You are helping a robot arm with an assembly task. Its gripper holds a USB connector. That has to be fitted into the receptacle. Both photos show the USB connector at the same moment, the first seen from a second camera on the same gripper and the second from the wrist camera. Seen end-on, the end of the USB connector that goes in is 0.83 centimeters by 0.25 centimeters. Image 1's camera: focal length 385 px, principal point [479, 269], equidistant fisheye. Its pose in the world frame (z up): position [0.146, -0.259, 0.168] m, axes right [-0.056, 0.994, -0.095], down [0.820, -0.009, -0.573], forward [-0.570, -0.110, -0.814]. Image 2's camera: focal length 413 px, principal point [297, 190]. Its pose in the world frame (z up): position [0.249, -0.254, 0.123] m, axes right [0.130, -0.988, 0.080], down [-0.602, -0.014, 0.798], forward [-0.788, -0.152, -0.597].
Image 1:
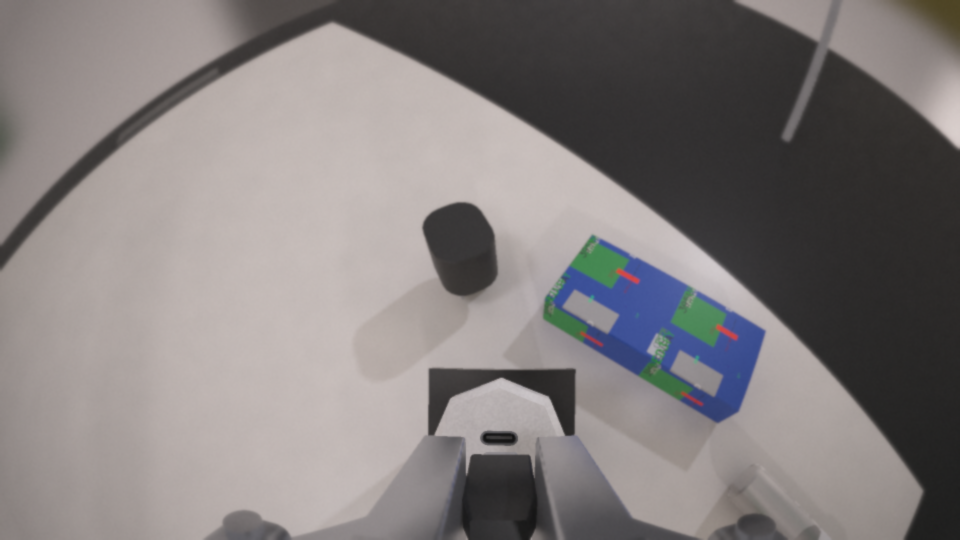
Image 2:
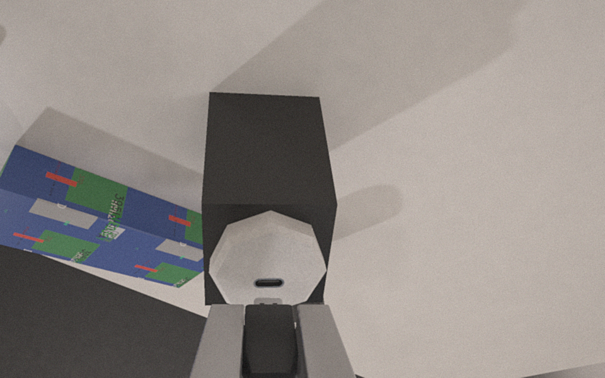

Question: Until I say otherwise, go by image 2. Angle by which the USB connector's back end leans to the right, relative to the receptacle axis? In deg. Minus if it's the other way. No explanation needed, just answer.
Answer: -2
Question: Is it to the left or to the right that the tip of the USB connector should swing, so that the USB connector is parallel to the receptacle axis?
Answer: Left
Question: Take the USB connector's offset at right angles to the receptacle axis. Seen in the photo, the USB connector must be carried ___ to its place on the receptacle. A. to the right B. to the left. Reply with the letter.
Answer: A
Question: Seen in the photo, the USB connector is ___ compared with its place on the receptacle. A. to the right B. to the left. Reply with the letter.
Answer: B
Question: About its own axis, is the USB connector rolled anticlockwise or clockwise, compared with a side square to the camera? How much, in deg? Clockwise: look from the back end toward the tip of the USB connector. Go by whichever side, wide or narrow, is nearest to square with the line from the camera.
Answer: 4° clockwise
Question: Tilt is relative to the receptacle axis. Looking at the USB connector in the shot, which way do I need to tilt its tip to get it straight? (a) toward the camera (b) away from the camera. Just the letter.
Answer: a
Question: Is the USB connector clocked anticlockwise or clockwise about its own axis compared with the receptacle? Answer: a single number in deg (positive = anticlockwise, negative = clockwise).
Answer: 0
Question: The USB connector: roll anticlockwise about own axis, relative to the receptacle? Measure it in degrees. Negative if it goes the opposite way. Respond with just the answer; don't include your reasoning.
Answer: 0
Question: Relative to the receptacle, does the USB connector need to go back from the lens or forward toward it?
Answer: Back from the lens, 2.2 mm.
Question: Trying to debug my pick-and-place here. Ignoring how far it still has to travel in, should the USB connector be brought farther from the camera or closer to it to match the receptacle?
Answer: Farther
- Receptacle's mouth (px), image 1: [499, 438]
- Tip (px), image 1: [500, 456]
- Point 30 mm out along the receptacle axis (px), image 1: [489, 473]
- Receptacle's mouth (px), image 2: [268, 283]
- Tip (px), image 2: [268, 300]
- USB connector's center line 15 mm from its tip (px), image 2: [269, 335]
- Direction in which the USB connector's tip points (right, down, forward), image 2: [-0.08, -0.34, 0.94]
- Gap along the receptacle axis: 9.8 mm
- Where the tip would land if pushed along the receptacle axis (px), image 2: [266, 277]
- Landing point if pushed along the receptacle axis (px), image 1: [502, 446]
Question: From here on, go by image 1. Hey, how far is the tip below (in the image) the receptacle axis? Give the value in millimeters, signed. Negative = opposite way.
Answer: 2.1
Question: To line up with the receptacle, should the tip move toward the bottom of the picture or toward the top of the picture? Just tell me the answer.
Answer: Up
